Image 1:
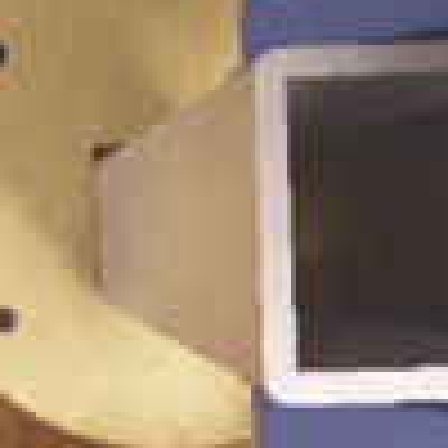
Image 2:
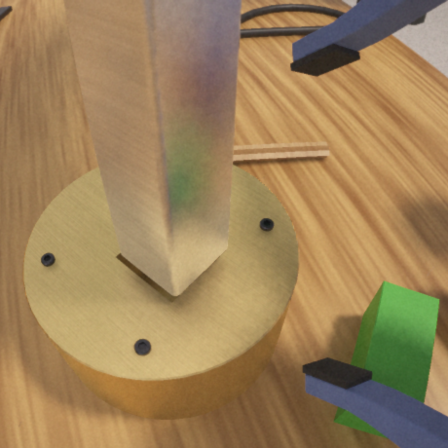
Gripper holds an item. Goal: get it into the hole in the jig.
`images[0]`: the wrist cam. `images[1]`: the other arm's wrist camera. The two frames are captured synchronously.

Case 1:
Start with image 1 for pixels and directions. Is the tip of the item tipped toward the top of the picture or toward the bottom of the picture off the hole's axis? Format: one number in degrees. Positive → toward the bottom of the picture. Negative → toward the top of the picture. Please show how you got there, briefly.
Tip at [169, 231]
50 mm back along its center line: [236, 228]
If it were straight, that would be at [236, 223]
The difference has a component of 5.0 px toward the bottom of the picture
At about 9.89 px/mm, that's 5.0 / 9.89 = 0.5 mm
Its back end leans asin(0.5 / 50) = 1° that way, so its tip points toward the top of the picture
=> -1
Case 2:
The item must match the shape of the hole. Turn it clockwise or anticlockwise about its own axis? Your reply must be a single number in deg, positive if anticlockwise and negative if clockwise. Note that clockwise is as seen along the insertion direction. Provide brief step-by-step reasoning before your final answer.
Across its tip, its midline runs from [167, 158] to [172, 304]
Matched to the hole, that would run from [167, 158] to [172, 304]
So it's rolled about 0°
=> 0
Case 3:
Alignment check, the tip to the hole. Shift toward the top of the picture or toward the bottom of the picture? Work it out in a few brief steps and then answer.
Tip at [169, 231], hole at [168, 216]
Gap along the axis ≈ 4.4 mm
Pushed straight in, it lands at [165, 231]
Its miss has a component of 15.3 px toward the bottom of the picture
Scale that way ≈ 7.15 px/mm
Offset = 15.3 / 7.15 = 2.1 mm
=> up
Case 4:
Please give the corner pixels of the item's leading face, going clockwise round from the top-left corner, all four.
[93, 161], [240, 155], [246, 301], [99, 307]
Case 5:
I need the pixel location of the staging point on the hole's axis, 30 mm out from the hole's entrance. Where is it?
[202, 209]
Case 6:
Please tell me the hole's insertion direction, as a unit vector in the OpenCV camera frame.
[0.04, -0.01, 1.00]
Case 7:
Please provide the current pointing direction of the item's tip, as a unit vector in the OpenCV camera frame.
[0.04, -0.02, 1.00]
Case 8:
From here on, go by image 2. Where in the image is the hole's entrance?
[170, 253]
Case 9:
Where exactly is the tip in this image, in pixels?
[174, 249]
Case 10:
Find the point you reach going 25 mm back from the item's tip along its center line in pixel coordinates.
[166, 177]
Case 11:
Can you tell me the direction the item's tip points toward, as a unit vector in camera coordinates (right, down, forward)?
[0.00, 0.62, 0.78]
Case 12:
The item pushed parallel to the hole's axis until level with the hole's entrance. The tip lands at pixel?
[175, 259]
